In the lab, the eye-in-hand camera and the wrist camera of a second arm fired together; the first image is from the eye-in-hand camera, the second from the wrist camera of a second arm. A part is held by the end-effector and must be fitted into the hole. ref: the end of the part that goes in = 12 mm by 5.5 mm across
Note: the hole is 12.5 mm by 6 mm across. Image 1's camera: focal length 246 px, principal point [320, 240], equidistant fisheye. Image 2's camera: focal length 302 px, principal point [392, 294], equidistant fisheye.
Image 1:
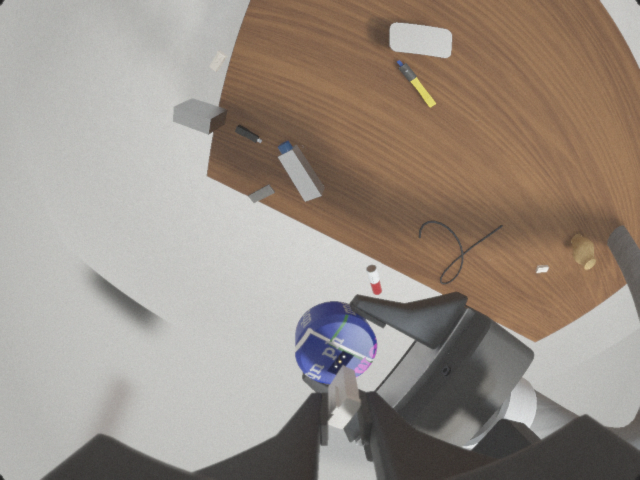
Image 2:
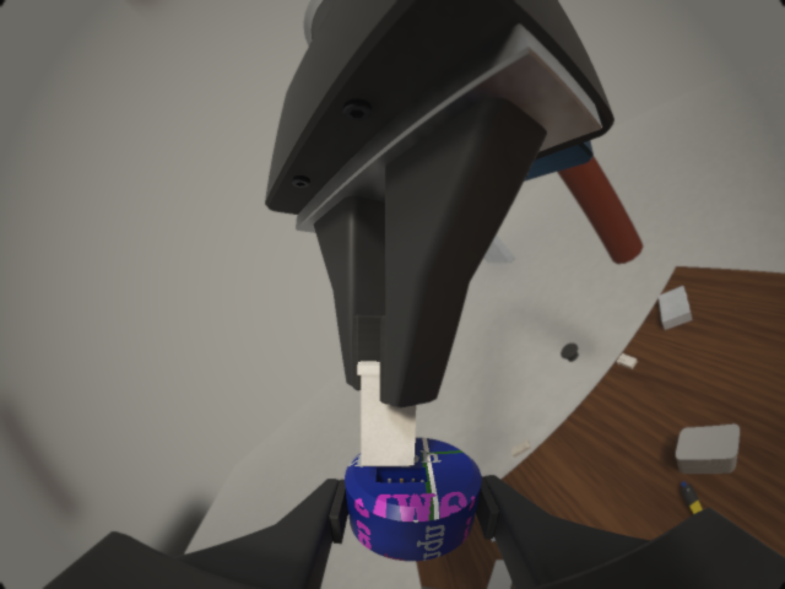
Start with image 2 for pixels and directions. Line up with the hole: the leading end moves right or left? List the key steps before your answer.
Leading end at [387, 461], hole at [401, 475]
Gap along the axis ≈ 5.7 mm
Pushed straight in, it lands at [387, 479]
Its miss has a component of 14.1 px left
Scale that way ≈ 4.06 px/mm
Offset = 14.1 / 4.06 = 3.5 mm
=> right
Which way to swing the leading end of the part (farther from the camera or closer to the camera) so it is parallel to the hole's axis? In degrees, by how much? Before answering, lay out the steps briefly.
If it were straight, the part would be seen about 54° from end-on
It's seen about 63° from end-on
Its rear end leans 63 - 54 = 9° farther from the camera, so its leading end points closer to the camera
=> farther, 9°
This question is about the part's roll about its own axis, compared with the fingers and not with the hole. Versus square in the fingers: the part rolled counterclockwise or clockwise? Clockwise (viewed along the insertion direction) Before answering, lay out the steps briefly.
Across its leading end, its midline runs from [361, 461] to [412, 461]
Square in the fingers, that would run from [364, 467] to [407, 456]
So it's rolled about 28° clockwise
=> clockwise
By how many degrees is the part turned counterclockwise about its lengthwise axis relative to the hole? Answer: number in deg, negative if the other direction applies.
+4
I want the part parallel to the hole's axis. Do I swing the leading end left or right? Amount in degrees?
right, 1°
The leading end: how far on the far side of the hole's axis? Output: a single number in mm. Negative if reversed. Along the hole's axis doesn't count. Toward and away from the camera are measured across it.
-1.8
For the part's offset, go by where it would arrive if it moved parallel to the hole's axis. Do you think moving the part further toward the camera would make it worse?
Yes
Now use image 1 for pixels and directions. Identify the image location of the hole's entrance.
[340, 363]
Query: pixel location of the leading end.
[341, 378]
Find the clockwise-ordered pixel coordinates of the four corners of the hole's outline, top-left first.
[342, 350], [354, 355], [338, 376], [326, 371]
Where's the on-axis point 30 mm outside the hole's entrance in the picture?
[354, 411]
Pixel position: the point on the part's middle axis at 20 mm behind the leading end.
[343, 406]
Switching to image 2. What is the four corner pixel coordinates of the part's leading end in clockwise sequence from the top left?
[361, 456], [410, 456], [413, 466], [361, 466]
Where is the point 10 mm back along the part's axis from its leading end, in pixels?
[387, 423]
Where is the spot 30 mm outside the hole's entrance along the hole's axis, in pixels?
[402, 364]
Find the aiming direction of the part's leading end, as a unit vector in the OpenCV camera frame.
[-0.02, 1.00, -0.08]
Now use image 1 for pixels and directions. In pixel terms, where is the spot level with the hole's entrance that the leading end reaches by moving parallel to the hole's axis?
[339, 370]
